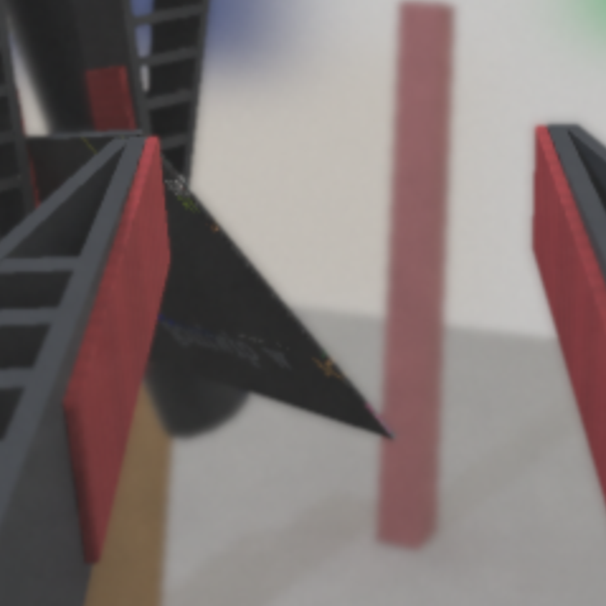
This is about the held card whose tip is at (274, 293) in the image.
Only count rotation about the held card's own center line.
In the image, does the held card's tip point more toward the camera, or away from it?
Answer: Toward
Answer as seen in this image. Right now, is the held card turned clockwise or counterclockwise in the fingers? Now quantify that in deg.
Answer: 31 degrees counterclockwise
